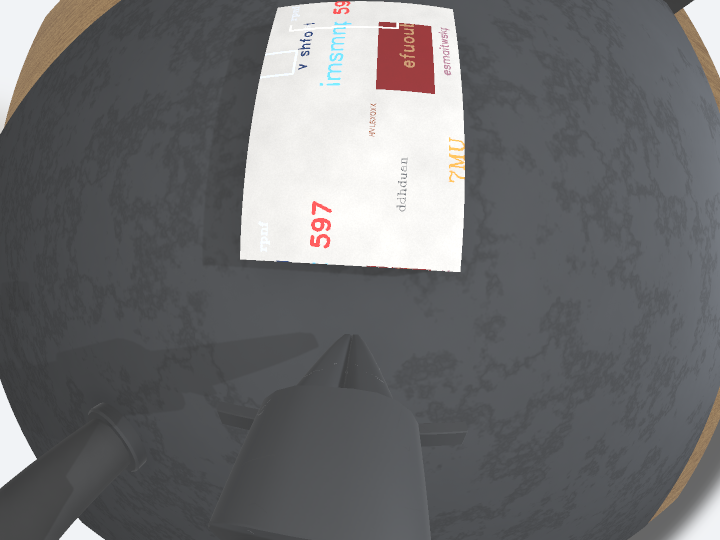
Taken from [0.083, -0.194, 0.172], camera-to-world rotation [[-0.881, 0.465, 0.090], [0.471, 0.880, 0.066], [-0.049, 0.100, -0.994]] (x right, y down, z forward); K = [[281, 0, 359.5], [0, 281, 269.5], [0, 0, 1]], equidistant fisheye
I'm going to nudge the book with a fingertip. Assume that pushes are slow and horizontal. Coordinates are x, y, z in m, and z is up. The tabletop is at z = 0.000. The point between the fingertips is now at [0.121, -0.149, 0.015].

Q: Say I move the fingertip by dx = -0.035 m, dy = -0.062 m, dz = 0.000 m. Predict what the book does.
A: It slides along with almost no turn.
